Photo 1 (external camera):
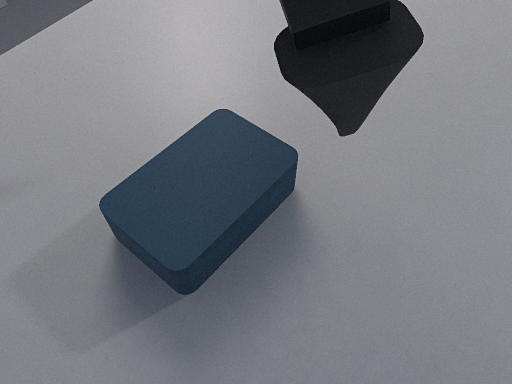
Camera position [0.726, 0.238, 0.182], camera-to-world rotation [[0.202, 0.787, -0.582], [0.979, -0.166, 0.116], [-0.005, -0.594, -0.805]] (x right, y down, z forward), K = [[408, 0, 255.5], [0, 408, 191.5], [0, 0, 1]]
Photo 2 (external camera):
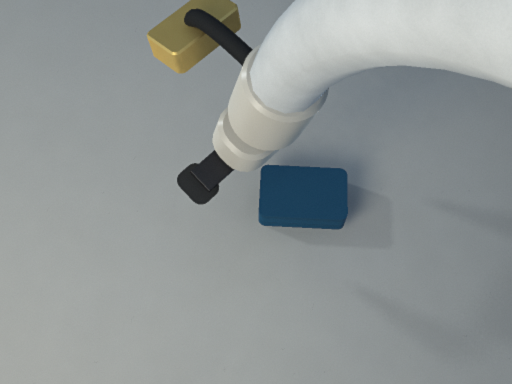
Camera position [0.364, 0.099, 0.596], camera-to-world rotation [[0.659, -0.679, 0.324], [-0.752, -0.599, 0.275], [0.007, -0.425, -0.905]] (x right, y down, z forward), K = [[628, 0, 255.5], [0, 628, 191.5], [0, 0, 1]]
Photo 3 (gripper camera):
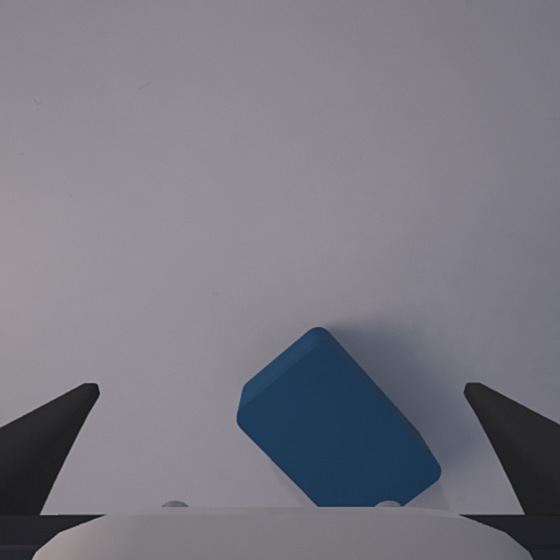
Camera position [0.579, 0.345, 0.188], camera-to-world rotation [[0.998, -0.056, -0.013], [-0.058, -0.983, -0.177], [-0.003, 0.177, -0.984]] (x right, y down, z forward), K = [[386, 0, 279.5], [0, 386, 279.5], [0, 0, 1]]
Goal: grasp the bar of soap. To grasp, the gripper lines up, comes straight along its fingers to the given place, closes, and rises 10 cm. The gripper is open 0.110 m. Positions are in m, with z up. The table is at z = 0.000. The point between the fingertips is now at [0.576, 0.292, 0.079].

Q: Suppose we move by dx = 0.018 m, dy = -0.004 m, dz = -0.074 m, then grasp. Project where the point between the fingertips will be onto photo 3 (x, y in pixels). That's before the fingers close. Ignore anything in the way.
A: [317, 325]

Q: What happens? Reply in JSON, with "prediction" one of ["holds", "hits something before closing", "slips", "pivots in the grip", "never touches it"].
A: {"prediction": "slips"}

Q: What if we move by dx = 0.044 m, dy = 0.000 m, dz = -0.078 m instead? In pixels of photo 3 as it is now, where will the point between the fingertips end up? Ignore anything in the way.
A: [369, 313]
